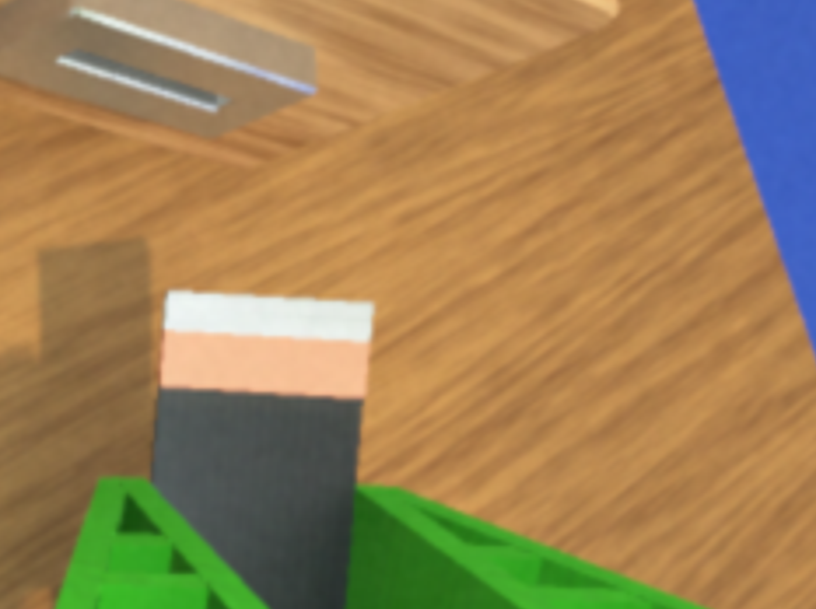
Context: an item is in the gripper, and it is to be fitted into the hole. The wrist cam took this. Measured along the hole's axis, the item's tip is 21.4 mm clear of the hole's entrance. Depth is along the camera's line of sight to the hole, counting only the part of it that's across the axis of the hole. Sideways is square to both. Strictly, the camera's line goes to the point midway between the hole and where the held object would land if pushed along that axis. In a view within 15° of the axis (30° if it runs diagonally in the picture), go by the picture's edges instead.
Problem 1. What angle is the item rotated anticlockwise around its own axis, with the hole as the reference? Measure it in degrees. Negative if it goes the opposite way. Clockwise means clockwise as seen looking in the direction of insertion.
+31

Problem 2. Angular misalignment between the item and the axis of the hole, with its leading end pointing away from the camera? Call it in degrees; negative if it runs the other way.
-8

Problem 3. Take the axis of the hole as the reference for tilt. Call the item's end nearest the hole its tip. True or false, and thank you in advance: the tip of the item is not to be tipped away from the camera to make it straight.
False

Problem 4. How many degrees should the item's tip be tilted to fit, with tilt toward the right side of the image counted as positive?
-5°

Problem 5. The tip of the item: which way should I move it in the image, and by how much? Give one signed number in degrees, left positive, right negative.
5°

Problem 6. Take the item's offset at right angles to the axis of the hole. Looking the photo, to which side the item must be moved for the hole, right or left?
Left

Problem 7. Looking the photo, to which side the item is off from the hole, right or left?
Right

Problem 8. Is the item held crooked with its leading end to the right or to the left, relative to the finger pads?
Right

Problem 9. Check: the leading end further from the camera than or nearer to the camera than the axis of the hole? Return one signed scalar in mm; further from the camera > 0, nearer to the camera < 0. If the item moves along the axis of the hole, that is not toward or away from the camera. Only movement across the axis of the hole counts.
+10

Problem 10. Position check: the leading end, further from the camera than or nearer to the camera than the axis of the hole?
Further

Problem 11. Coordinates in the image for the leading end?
(268, 298)

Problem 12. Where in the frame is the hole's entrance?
(149, 81)

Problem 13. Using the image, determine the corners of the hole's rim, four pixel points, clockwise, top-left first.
(59, 60), (76, 50), (234, 102), (216, 110)

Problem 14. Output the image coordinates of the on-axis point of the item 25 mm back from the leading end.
(248, 532)

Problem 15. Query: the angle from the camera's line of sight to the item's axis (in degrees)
80 degrees

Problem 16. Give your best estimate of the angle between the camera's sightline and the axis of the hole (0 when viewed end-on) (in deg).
65 degrees
